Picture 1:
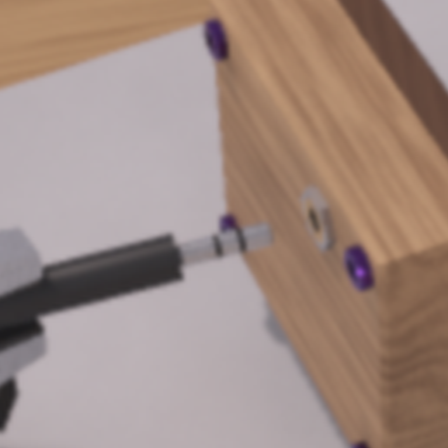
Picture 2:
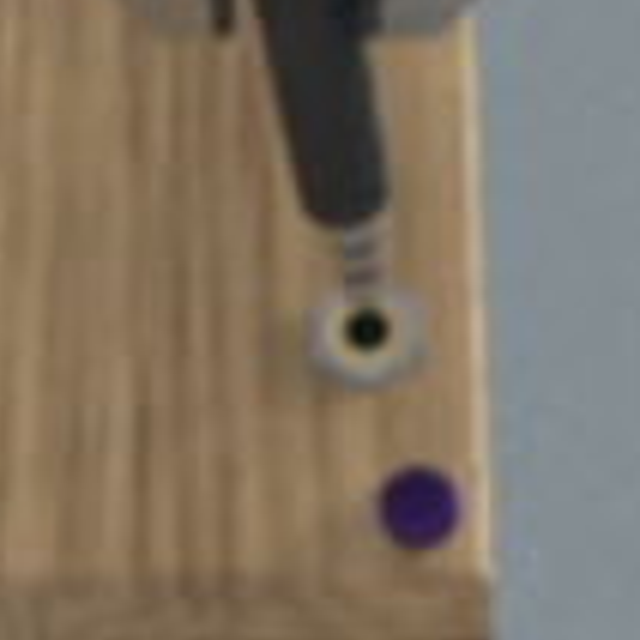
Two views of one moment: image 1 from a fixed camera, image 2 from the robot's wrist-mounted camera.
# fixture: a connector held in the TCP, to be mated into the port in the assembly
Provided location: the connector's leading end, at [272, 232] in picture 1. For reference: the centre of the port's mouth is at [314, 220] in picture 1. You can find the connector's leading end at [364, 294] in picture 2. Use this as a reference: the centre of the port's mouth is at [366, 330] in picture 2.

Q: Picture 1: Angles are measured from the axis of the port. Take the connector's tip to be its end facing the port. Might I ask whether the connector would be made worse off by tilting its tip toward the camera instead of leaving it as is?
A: Yes
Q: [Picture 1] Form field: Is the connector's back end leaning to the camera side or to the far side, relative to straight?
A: The back end leans 9° to the far side.
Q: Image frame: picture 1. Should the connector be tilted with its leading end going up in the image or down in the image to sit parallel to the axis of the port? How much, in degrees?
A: Up, 4°
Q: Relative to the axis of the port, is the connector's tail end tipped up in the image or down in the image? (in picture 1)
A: Up
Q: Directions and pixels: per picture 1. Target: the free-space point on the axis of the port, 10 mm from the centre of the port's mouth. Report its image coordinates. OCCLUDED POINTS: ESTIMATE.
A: [250, 240]
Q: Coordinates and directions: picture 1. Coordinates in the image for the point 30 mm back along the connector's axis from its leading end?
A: [69, 284]
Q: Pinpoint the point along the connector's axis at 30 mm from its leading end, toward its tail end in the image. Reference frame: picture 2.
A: [317, 56]
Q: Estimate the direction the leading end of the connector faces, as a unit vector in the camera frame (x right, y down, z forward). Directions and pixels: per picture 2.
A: [0.13, 0.61, 0.78]
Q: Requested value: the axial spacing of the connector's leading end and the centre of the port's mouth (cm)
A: 0.65 cm
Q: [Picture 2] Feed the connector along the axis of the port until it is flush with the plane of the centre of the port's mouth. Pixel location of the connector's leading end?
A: [367, 328]
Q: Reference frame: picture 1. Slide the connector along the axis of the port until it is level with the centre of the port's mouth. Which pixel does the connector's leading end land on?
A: [313, 218]
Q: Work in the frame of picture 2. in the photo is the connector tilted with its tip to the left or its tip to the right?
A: right
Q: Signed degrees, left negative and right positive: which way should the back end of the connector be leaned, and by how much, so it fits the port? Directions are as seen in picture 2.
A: +3°
